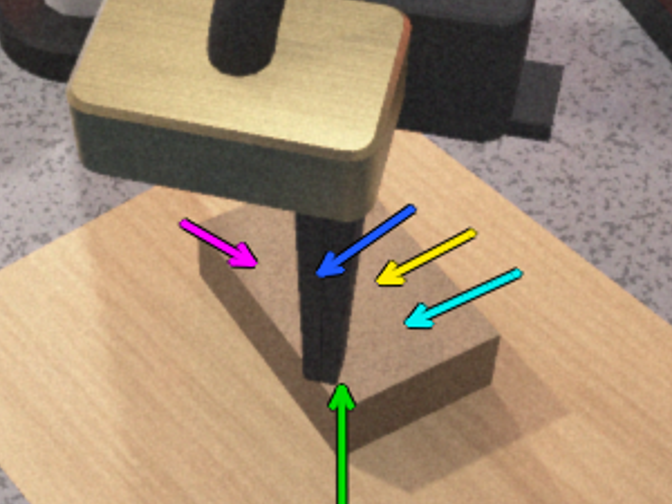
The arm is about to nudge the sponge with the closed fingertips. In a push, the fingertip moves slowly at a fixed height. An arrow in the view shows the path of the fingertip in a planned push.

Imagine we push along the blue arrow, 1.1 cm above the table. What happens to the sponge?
It slides, and turns counterclockwise by about 25° (seen from above).

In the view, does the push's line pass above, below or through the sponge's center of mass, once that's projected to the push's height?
Above it

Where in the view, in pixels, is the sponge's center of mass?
[341, 302]

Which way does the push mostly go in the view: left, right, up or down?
left

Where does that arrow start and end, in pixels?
From [411, 208] to [321, 272]
